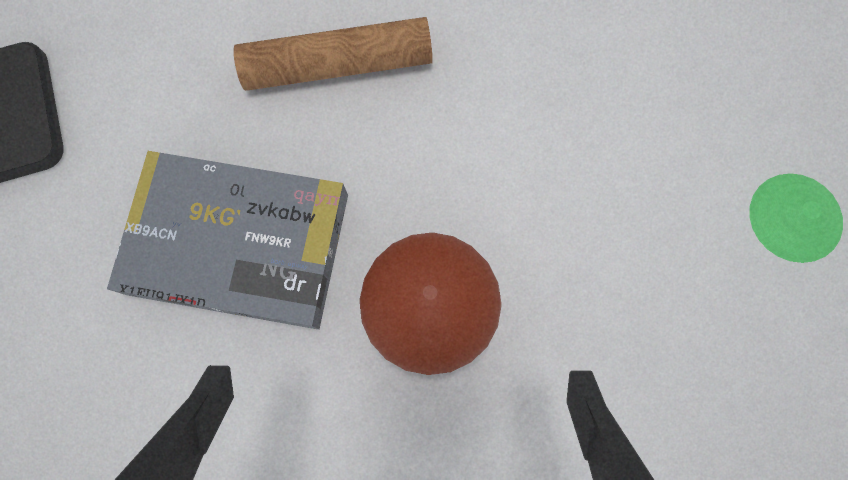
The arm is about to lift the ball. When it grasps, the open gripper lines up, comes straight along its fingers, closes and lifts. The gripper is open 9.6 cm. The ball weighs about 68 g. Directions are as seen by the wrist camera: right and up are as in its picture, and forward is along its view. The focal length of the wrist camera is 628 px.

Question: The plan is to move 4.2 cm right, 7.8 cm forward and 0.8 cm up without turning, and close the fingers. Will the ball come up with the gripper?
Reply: No

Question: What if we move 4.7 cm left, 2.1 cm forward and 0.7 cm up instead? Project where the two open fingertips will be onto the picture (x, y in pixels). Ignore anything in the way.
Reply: [104, 345] and [403, 349]

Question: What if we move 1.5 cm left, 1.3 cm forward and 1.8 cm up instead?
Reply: [198, 315] and [510, 319]
